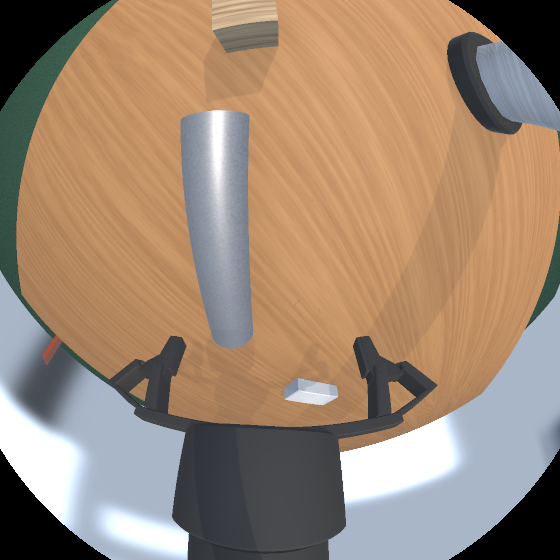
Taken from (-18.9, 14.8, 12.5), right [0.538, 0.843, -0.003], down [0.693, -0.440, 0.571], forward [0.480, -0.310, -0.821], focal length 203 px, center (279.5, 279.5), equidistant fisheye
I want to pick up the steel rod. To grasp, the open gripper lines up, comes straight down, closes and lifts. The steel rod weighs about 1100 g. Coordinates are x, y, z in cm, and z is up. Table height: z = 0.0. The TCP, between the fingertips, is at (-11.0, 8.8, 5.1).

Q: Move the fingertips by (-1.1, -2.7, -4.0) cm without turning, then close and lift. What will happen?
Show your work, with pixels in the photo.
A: Open fingertips: (172, 304) and (302, 305)
Their height above the table: 1.1 cm
Way in: clear.
The fingers overlap it by 2.3 cm from their tips.
Width at the pads: 3.4 cm
Once gripped, the pads press on it head-on.
Weight: about 1100 g
Center of mass: (220, 248), 5.2 cm horizontally from the middle of where it's gripped
That's more twist than the pads can resist.
Answer: It swings in the fingers, since they grip too far from its center of mass.

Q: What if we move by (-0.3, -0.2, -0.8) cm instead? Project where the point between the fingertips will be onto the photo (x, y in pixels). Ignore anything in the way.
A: (261, 333)

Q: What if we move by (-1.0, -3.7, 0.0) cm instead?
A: (212, 353)

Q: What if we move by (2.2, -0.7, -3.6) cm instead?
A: (277, 325)

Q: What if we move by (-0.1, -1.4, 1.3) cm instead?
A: (245, 368)
